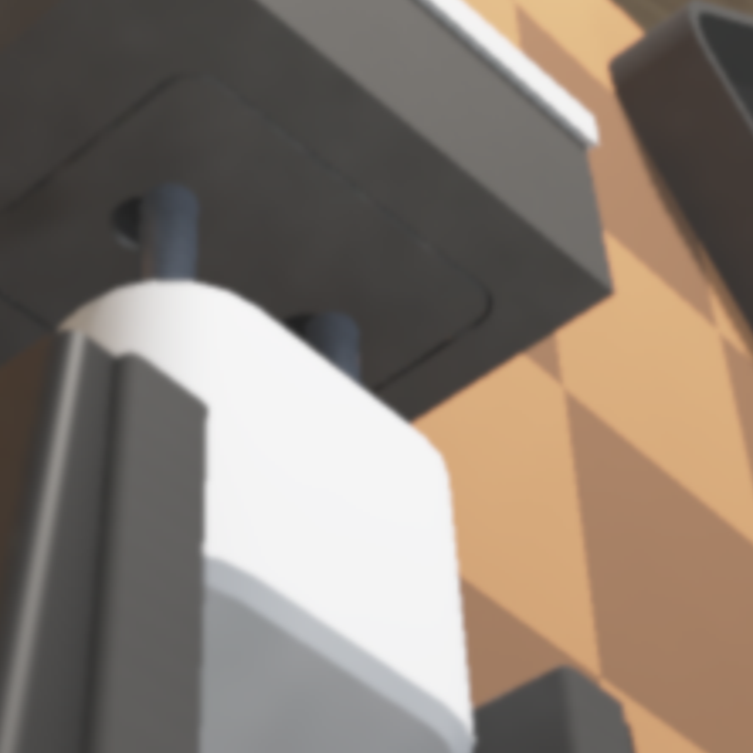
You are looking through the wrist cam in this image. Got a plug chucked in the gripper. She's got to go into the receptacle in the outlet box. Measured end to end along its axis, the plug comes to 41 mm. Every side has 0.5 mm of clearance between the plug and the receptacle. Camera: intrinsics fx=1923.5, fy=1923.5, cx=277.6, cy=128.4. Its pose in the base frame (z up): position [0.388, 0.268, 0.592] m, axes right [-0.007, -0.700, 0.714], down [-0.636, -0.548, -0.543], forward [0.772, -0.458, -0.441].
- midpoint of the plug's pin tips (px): (252, 265)
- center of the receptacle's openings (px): (228, 282)
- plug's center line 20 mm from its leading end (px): (251, 456)
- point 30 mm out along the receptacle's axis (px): (223, 571)
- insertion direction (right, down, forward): [-0.01, -0.64, 0.77]
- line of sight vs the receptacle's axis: 44°
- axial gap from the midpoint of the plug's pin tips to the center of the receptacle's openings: 5.0 mm
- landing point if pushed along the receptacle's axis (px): (252, 223)
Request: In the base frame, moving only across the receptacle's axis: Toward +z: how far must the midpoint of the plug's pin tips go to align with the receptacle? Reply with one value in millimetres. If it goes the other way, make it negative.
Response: -6.3
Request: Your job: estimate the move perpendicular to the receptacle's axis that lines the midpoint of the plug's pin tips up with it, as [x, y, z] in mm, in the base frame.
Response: [0.0, -3.4, -6.3]
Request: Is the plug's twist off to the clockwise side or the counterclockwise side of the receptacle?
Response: clockwise
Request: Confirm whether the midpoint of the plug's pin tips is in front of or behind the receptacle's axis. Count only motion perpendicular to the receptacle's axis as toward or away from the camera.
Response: in front
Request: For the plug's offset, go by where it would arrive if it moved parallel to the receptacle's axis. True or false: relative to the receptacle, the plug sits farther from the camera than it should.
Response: False
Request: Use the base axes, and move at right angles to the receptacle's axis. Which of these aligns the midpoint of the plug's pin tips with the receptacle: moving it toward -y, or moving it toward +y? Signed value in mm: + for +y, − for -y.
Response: -3.4
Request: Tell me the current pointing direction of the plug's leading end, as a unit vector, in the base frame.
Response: [1.00, 0.00, 0.00]
